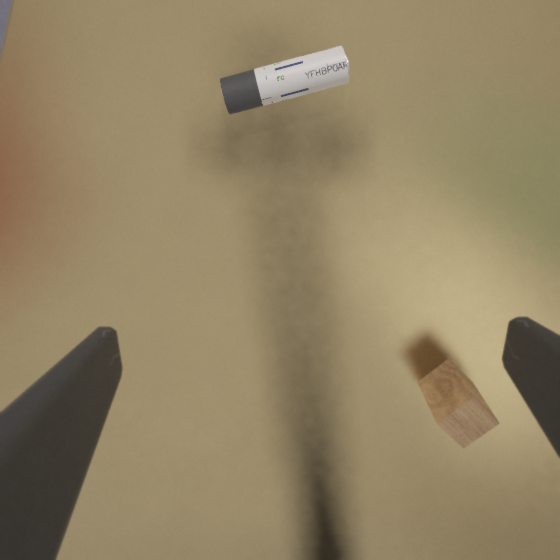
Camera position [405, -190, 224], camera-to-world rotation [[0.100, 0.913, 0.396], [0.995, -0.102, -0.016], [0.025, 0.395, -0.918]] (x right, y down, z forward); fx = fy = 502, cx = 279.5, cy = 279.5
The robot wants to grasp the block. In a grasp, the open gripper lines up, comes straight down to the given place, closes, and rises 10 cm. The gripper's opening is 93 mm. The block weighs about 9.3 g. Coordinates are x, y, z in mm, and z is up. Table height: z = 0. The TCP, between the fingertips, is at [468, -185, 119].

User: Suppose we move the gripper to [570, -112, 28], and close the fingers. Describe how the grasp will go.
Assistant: It's held firmly, and lifts cleanly.

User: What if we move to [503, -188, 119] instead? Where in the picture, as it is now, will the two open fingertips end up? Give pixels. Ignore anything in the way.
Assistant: [139, 463] and [484, 454]

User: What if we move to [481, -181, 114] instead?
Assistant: [153, 381] and [506, 372]

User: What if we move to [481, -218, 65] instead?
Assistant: [76, 311] and [341, 305]
